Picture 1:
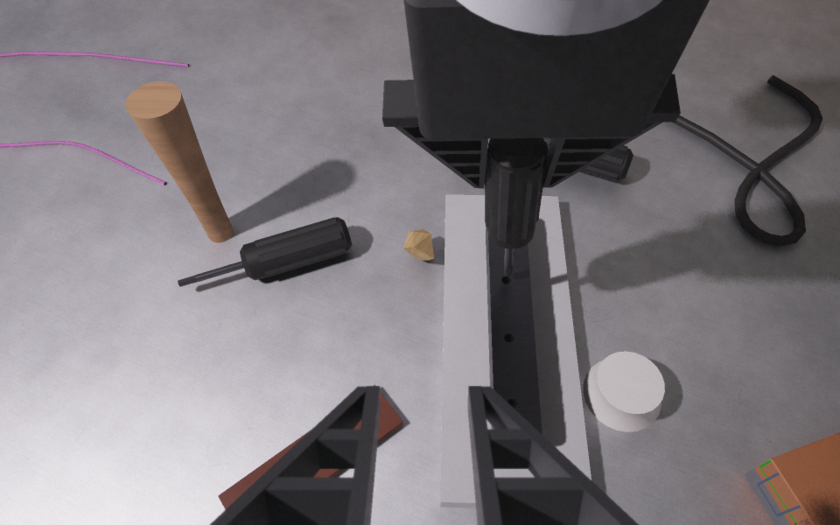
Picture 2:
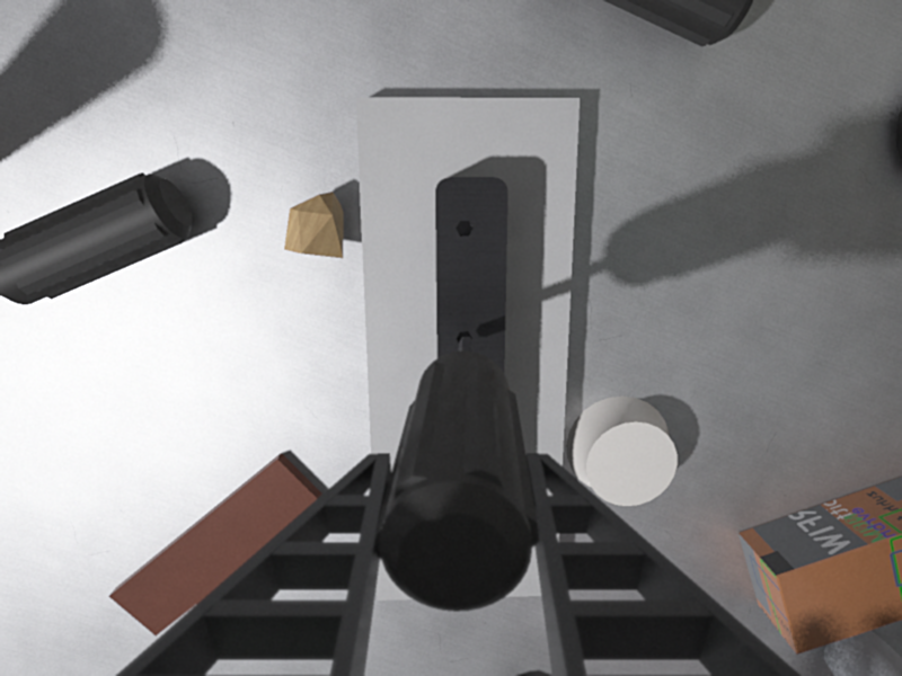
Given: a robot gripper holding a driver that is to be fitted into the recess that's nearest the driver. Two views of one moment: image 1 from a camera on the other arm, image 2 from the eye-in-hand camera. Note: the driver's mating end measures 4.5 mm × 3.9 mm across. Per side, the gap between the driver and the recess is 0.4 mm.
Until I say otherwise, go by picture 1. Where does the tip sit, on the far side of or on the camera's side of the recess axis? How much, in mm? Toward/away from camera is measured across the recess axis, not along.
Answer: far side, 0.4 mm
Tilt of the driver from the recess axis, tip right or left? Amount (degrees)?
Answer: right, 3.4°
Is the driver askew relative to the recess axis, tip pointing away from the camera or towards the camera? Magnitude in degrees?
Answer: away, 3.2°
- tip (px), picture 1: (507, 272)
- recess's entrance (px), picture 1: (506, 280)
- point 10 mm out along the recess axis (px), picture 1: (508, 269)
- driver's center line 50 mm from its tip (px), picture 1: (511, 217)
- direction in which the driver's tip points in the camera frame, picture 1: [0.09, 0.51, 0.85]
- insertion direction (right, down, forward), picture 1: [0.02, 0.55, 0.83]
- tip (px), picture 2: (466, 342)
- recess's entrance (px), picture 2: (464, 338)
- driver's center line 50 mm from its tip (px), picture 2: (462, 410)
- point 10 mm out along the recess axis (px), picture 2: (465, 347)
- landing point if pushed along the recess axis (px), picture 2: (465, 337)
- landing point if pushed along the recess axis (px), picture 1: (506, 279)
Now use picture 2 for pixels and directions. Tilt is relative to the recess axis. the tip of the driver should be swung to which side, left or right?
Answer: left
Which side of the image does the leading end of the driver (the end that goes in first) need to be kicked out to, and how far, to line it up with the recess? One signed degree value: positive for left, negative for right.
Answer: 3.9°
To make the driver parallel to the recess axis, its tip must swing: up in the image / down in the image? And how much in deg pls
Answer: down, 2.5°
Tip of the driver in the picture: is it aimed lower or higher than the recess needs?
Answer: higher
